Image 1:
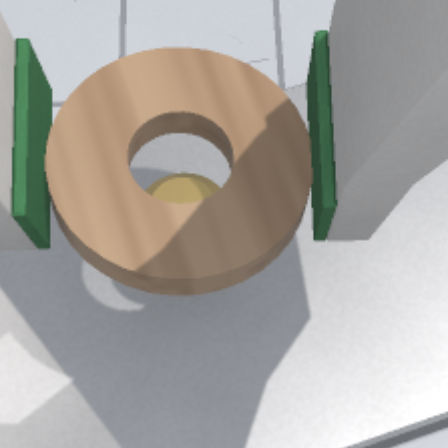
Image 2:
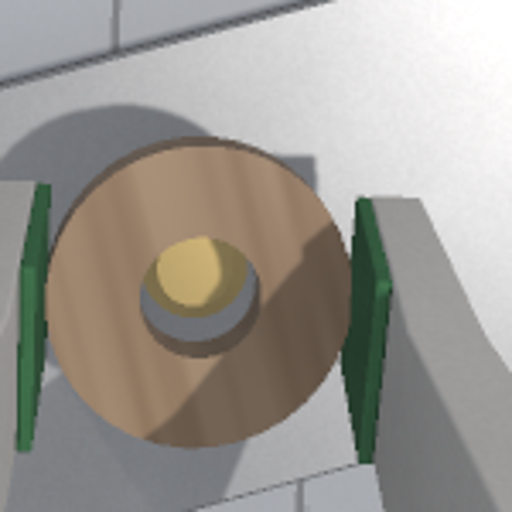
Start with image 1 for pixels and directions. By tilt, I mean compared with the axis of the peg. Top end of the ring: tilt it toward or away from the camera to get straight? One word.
away
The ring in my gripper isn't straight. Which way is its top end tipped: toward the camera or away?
Toward the camera.
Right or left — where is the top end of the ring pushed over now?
It is pushed over to the right.
